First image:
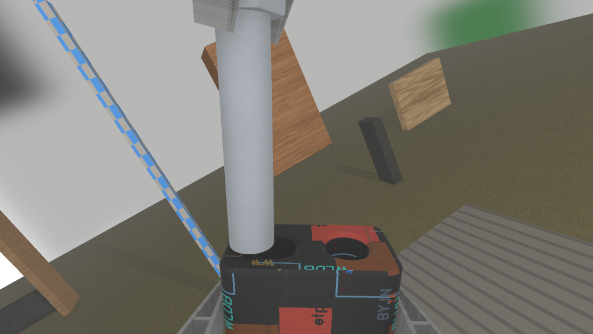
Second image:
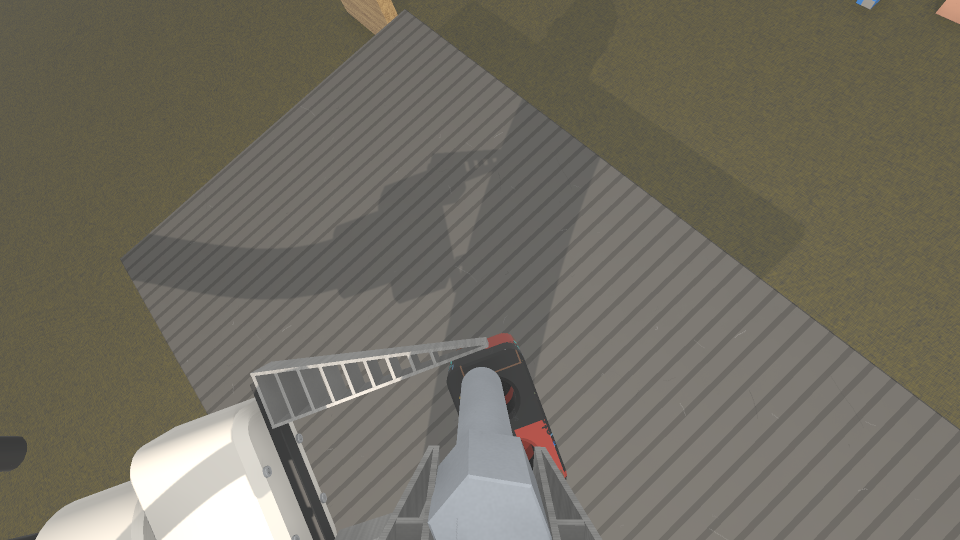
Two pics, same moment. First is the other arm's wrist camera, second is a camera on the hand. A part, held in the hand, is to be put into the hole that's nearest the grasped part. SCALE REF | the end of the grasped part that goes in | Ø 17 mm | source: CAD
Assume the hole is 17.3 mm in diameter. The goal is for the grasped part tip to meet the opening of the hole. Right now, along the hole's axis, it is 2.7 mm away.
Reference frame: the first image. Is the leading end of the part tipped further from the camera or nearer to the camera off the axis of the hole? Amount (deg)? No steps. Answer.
0°

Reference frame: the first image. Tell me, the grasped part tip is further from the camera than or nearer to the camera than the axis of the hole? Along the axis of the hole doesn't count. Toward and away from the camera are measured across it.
Nearer
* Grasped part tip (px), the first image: (252, 241)
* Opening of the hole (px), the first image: (274, 243)
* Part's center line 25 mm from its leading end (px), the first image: (249, 179)
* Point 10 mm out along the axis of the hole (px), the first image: (274, 220)
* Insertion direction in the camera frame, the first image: [0.00, 0.96, 0.29]
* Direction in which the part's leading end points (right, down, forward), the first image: [0.00, 0.96, 0.29]
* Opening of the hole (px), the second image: (496, 400)
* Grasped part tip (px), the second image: (481, 387)
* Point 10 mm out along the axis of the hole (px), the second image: (497, 408)
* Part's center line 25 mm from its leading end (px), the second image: (482, 406)
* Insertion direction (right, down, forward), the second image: [0.00, -0.05, 1.00]
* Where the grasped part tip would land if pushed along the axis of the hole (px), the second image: (481, 385)
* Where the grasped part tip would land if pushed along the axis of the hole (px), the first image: (252, 248)

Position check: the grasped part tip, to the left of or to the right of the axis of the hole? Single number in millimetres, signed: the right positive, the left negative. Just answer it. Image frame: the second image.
-5.4

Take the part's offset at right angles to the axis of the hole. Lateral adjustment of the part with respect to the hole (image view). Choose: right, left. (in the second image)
Right
